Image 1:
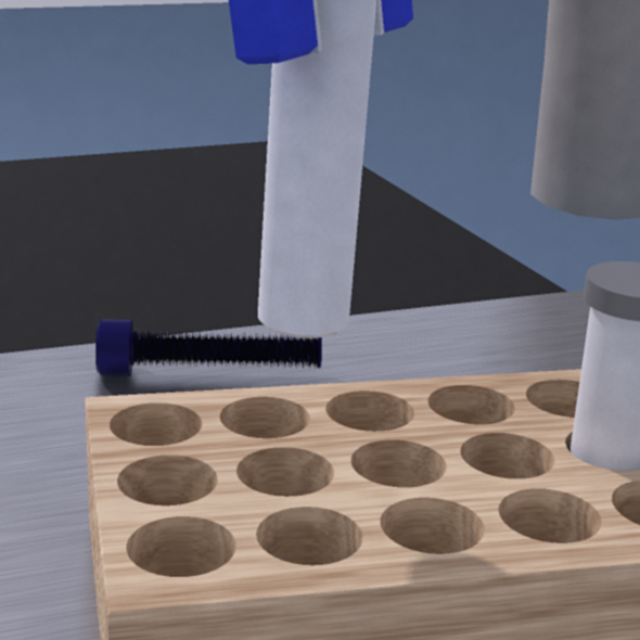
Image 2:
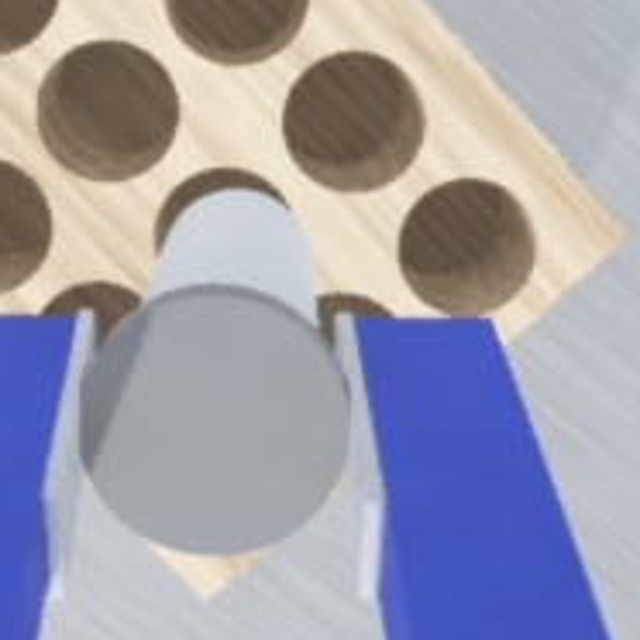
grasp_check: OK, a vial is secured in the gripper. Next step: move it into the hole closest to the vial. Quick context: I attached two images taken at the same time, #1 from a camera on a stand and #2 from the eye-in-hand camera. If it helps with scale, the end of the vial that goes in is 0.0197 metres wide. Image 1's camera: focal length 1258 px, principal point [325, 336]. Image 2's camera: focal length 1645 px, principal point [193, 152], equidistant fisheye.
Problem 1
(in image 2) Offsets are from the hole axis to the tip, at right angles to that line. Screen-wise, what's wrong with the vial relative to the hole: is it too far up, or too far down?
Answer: It's too far up on the screen.
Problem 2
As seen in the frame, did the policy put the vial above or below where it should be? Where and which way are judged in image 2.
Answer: Above
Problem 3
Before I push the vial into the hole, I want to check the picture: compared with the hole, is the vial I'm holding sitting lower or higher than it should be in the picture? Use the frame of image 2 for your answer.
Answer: higher
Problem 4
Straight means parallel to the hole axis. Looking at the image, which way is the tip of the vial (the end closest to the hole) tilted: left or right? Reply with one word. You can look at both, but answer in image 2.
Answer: right
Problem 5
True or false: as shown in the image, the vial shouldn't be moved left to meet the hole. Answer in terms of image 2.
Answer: False
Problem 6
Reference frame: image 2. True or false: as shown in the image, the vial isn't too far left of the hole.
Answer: True
